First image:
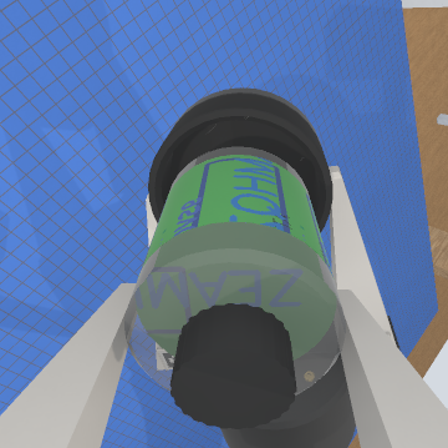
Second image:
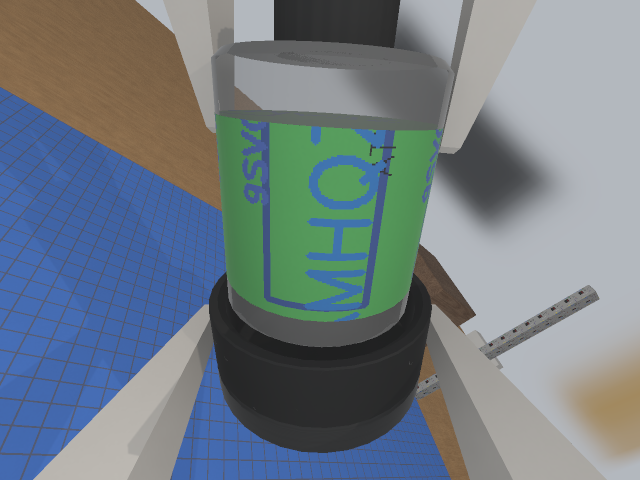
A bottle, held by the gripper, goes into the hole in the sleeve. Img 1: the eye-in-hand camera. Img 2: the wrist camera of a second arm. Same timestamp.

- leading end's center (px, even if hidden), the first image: (238, 211)
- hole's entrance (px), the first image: (239, 200)
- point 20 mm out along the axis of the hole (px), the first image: (235, 230)
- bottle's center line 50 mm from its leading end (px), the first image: (235, 311)
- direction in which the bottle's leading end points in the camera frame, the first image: [0.01, -0.50, 0.87]
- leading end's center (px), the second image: (317, 289)
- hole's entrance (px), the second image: (320, 286)
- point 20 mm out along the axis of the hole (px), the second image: (321, 226)
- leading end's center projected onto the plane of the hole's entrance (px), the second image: (317, 293)
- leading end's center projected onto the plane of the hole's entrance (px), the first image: (238, 209)

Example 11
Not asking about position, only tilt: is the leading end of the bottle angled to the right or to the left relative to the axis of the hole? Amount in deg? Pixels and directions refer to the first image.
left, 2.7°

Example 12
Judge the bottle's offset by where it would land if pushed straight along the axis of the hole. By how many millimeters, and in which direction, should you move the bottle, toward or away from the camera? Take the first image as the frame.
4 mm toward the camera

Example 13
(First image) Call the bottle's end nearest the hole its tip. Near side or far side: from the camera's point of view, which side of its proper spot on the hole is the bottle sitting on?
Far side

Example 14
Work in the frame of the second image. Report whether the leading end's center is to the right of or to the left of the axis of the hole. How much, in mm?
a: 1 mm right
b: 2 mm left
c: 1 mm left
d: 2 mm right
c

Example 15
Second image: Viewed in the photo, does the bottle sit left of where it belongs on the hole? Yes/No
Yes
